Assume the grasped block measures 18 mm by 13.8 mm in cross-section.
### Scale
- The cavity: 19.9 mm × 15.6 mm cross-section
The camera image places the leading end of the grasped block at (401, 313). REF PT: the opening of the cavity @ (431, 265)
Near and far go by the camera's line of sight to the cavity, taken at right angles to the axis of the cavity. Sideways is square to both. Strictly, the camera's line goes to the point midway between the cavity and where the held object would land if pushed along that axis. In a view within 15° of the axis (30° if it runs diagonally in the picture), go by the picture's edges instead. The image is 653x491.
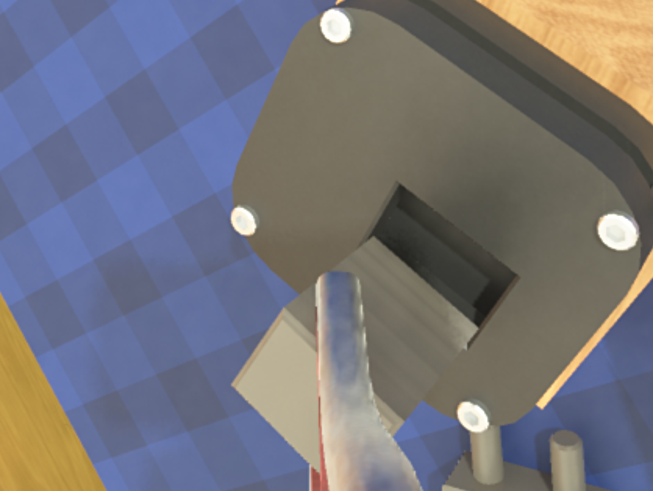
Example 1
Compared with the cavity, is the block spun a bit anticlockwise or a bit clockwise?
clockwise
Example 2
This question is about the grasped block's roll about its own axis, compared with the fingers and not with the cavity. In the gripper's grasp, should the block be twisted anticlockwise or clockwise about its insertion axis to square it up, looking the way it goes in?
Anticlockwise
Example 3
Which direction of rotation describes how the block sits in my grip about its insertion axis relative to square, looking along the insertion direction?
Clockwise
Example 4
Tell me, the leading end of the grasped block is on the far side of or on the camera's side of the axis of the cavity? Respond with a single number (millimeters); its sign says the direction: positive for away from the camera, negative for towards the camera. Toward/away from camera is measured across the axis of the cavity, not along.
3.0
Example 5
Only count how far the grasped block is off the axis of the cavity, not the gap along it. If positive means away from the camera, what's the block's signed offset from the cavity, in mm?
+3.0 mm
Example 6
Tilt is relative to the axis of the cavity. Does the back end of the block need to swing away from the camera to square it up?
Yes
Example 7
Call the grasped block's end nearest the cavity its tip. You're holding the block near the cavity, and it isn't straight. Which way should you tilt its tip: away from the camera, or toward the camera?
toward
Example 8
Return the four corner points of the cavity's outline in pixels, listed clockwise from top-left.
(397, 185), (515, 277), (465, 345), (356, 255)
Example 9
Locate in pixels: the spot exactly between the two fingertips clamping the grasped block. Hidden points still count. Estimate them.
(333, 365)
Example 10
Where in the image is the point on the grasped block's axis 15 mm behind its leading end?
(354, 361)
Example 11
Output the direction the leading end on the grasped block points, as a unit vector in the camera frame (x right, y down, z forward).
[0.50, -0.12, 0.86]
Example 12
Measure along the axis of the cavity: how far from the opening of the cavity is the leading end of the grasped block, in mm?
8.1 mm
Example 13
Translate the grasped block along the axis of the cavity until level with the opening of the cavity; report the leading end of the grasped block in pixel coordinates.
(427, 283)
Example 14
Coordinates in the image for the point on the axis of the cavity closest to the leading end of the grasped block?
(405, 295)
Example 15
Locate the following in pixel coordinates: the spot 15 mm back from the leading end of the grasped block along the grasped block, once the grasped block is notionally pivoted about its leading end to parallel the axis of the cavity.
(345, 377)
